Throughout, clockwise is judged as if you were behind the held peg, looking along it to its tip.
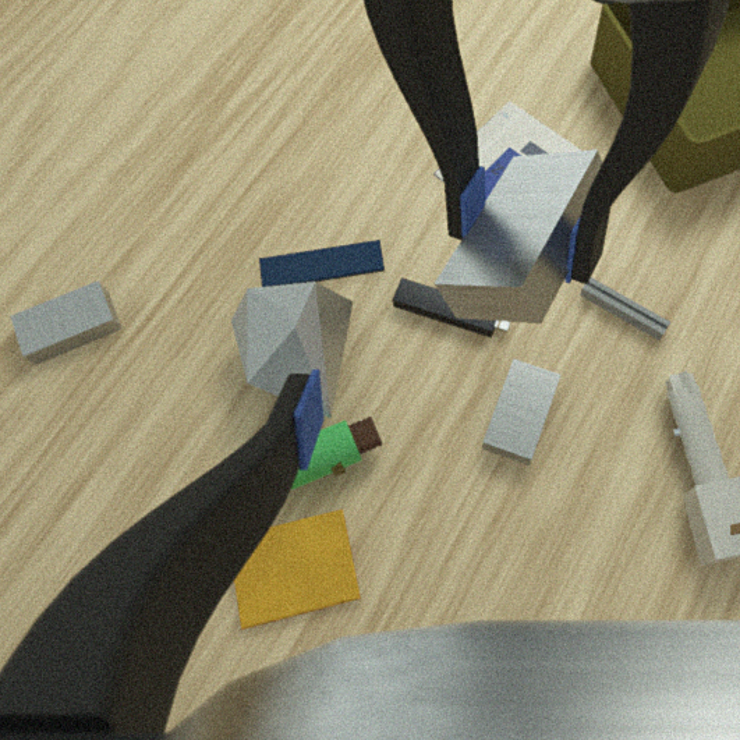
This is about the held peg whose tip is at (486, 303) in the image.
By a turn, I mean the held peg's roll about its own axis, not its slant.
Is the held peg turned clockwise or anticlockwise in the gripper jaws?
clockwise

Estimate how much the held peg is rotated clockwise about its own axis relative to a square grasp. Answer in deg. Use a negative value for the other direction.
+26

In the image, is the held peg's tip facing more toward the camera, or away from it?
toward
